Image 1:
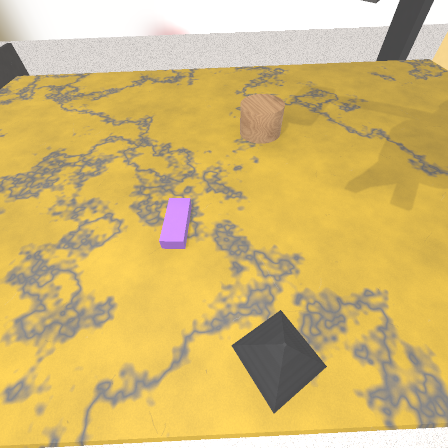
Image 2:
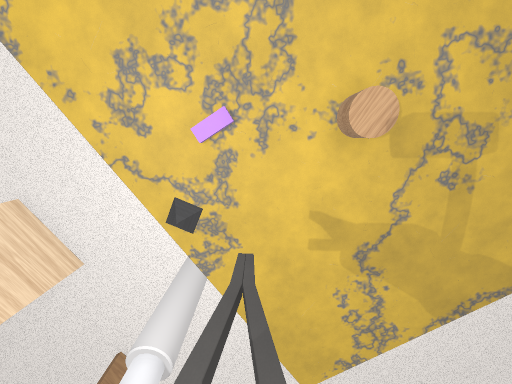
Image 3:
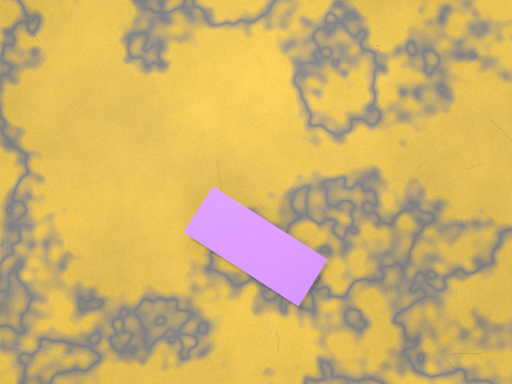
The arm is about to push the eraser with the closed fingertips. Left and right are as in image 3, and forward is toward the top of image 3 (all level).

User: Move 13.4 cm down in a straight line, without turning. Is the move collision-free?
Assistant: Yes
